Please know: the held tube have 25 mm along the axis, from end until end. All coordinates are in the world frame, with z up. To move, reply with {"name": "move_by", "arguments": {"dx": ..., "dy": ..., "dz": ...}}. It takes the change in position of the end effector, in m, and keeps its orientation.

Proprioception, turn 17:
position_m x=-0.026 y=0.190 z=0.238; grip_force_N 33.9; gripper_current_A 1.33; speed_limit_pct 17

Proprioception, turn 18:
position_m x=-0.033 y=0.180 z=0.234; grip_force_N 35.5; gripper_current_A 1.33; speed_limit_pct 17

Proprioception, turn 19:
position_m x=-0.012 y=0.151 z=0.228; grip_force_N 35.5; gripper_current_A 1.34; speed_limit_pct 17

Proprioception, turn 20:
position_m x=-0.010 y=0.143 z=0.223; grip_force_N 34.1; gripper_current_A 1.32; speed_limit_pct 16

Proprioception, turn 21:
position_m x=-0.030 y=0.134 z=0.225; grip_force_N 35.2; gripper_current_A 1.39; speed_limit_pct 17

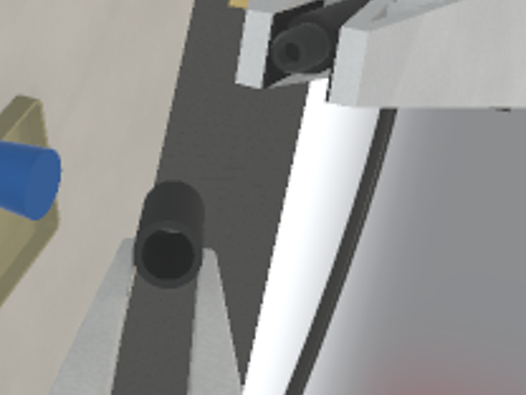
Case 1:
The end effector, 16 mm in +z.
{"name": "move_by", "arguments": {"dx": 0.000, "dy": 0.000, "dz": 0.016}}
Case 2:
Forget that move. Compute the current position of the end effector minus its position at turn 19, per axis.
x=-0.018 y=-0.017 z=-0.003
